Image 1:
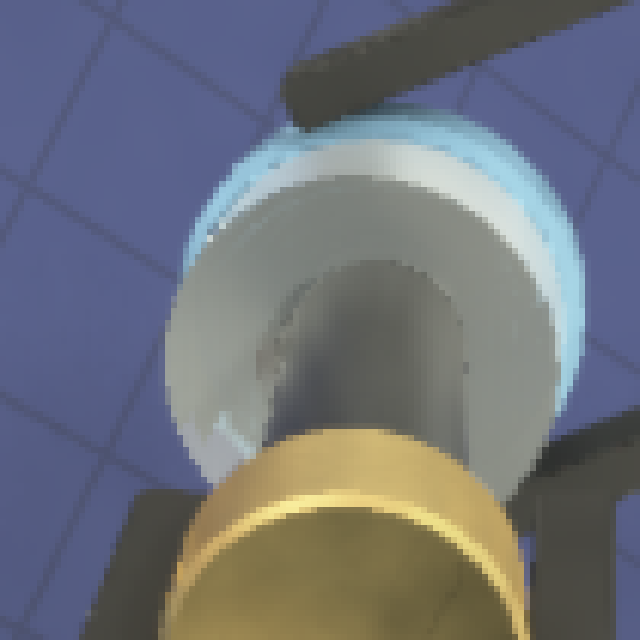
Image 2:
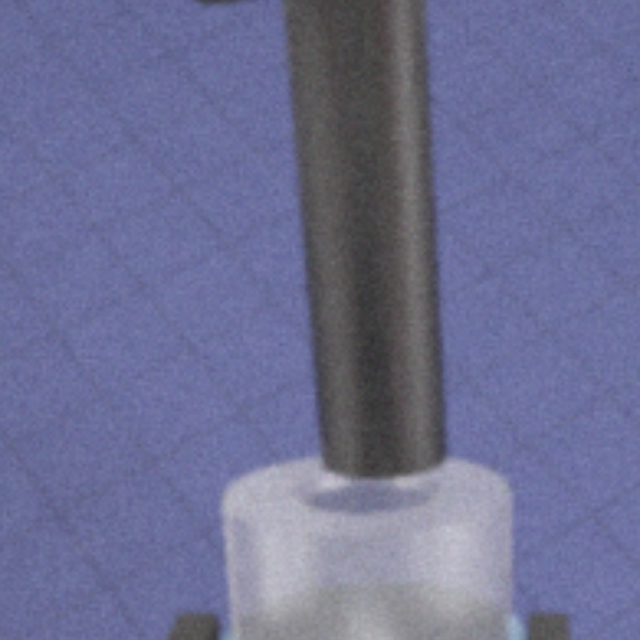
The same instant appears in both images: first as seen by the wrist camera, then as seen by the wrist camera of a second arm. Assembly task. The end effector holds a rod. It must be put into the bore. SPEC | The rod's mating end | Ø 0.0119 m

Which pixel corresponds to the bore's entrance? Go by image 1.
[362, 369]

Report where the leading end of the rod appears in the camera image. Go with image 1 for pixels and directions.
[376, 345]

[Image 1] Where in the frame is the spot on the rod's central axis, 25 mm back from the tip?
[366, 447]

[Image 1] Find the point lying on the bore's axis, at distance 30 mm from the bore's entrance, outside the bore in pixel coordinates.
[316, 495]

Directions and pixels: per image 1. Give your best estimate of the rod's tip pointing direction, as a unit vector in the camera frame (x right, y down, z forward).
[-0.08, -0.29, 0.95]

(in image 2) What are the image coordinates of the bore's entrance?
[367, 490]

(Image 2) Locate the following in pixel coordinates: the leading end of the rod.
[384, 459]

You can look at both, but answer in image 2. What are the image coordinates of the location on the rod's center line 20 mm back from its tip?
[370, 244]

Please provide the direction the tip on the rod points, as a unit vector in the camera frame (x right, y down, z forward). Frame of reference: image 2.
[0.03, 0.92, 0.39]

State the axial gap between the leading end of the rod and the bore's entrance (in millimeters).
3.8

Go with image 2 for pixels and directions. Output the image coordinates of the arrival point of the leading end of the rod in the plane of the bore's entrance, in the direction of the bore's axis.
[386, 497]

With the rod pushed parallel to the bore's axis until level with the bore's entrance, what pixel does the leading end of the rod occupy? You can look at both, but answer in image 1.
[381, 332]

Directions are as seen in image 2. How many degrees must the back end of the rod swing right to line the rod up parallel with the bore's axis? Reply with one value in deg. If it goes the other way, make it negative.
1.6

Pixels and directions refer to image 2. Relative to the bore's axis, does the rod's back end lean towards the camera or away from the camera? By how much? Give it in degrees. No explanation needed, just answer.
3.0° towards

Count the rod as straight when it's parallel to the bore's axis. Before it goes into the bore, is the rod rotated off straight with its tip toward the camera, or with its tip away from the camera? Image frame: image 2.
It's rotated with its tip away from the camera.

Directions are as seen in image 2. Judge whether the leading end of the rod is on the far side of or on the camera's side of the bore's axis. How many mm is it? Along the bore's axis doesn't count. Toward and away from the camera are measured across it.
2.4 mm to the camera's side

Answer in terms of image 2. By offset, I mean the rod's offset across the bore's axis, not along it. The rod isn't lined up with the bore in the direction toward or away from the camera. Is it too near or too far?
Too near
